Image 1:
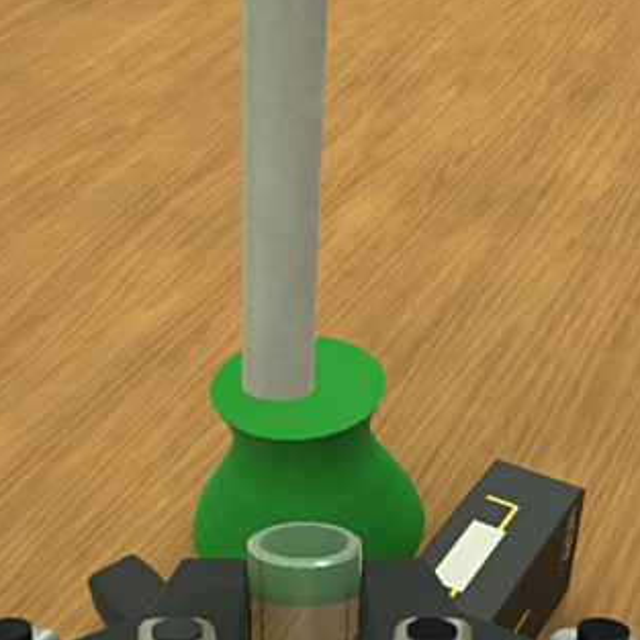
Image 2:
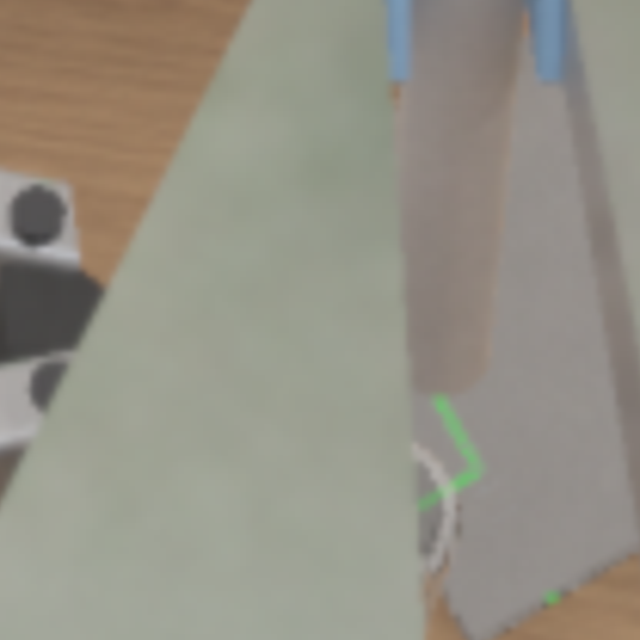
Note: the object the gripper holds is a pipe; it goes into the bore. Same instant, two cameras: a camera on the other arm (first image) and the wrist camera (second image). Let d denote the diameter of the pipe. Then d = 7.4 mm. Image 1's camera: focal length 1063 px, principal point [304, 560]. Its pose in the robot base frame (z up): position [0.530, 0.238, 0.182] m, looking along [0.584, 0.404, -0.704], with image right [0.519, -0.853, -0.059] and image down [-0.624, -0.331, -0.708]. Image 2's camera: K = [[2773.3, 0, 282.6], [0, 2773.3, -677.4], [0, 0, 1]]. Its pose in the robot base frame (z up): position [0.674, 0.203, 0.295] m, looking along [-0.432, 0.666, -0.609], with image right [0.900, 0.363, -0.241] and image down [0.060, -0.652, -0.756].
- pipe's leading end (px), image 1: [277, 386]
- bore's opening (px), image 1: [304, 541]
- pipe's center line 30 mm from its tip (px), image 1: [284, 68]
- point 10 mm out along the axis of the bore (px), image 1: [304, 451]
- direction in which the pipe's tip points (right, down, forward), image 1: [-0.03, 0.85, 0.52]
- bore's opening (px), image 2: [379, 506]
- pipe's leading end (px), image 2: [439, 347]
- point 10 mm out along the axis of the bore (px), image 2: [403, 434]
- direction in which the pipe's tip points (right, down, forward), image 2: [0.00, 0.75, 0.67]
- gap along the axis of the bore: 16.4 mm
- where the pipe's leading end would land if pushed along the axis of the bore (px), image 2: [399, 468]
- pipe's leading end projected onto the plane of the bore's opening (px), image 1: [279, 534]

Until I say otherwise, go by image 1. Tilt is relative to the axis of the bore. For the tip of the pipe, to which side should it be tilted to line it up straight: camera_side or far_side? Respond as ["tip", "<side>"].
["tip", "camera_side"]

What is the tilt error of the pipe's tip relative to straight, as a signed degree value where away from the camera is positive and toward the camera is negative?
+9°

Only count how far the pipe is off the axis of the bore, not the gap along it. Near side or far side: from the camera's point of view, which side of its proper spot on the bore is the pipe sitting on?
Far side

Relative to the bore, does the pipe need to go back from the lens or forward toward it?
Forward toward the lens, 2.1 mm.
